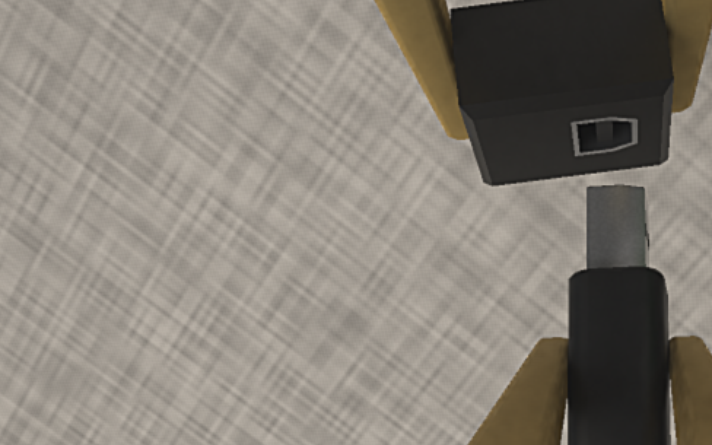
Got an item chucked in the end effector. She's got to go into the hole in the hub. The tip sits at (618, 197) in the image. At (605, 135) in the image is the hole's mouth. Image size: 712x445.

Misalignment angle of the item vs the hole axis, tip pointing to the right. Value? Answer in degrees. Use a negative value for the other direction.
7

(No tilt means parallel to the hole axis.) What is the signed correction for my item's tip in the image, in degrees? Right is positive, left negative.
-7°

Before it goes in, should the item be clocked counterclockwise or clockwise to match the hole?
clockwise

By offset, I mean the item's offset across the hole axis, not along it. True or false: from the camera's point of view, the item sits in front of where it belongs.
True

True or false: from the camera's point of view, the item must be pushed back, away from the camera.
True
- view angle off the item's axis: 65°
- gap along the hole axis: 11.2 mm
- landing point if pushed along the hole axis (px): (608, 120)
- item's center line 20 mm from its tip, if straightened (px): (638, 343)
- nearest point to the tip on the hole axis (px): (615, 210)
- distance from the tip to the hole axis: 4.0 mm
